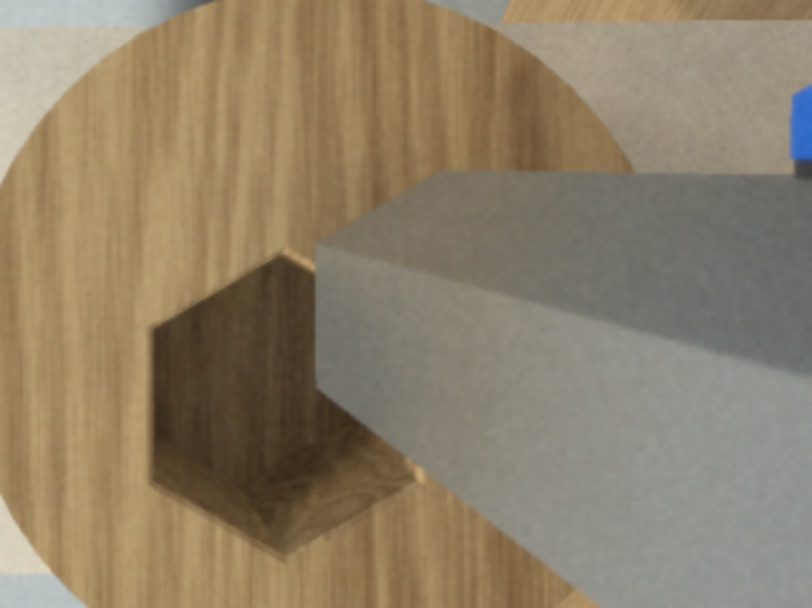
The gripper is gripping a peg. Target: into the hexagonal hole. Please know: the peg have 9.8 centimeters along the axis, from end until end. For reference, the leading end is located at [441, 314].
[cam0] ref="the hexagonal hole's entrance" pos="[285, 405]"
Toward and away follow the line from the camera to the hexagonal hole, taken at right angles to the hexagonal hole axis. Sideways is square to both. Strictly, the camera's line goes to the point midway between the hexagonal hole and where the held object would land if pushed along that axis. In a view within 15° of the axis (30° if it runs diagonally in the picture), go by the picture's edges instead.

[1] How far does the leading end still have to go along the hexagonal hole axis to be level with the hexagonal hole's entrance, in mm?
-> 8.4 mm
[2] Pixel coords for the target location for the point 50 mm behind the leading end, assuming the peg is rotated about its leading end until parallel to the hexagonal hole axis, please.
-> [655, 392]
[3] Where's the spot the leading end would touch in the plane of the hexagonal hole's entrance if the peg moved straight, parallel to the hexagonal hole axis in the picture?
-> [419, 306]
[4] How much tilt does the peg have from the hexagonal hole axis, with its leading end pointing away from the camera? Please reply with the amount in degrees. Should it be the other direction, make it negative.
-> 0
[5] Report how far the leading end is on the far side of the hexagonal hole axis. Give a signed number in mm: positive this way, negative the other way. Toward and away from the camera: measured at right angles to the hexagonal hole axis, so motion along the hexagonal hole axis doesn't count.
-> 8.9
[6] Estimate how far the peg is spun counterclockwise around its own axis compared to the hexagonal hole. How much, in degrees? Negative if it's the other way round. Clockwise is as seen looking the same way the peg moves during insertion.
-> 0
